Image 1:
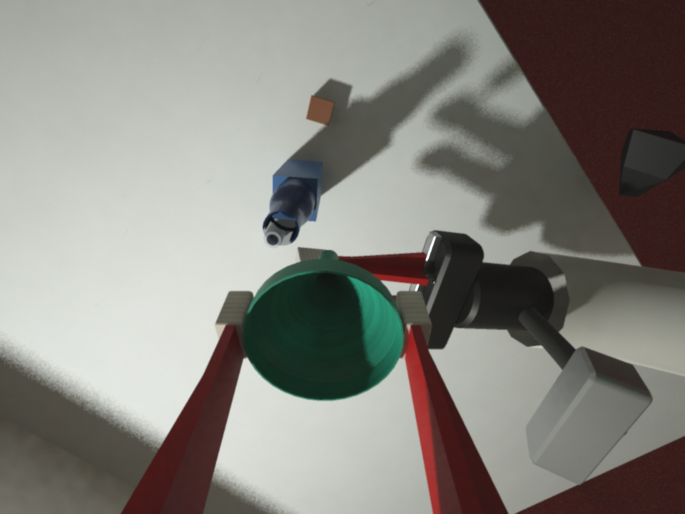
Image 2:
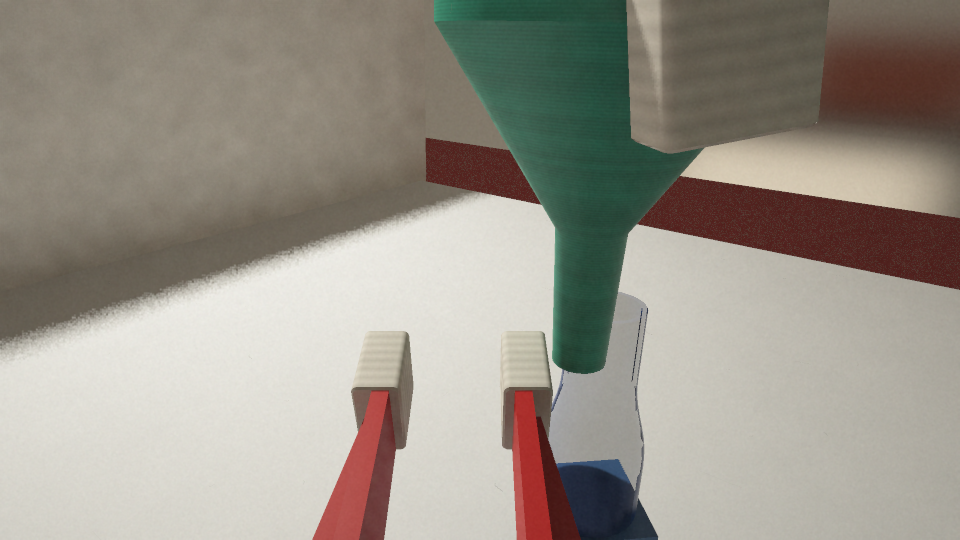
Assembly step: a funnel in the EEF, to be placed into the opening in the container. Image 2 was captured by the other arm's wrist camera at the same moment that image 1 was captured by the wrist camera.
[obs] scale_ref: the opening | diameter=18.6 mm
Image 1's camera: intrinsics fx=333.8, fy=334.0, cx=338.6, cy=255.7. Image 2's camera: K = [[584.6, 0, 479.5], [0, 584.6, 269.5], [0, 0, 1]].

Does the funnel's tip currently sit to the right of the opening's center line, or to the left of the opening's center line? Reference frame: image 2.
left

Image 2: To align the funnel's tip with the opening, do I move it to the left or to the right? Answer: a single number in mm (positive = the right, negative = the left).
5.6

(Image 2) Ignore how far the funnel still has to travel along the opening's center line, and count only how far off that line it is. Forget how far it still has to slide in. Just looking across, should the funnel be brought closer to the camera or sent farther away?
farther away

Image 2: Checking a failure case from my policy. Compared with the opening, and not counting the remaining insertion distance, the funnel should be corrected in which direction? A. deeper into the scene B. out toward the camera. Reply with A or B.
A
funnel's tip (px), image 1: [328, 258]
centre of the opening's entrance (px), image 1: [280, 228]
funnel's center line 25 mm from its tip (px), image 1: [327, 277]
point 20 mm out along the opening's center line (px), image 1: [275, 241]
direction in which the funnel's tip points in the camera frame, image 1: [0.00, -0.41, 0.91]
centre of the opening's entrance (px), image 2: [607, 305]
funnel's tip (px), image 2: [578, 359]
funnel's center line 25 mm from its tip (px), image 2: [588, 254]
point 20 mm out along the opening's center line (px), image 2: [615, 236]
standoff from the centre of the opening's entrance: 1.1 mm
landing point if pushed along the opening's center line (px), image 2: [578, 363]
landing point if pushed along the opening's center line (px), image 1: [328, 257]

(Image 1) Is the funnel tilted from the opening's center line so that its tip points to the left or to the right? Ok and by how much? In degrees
0.0 deg
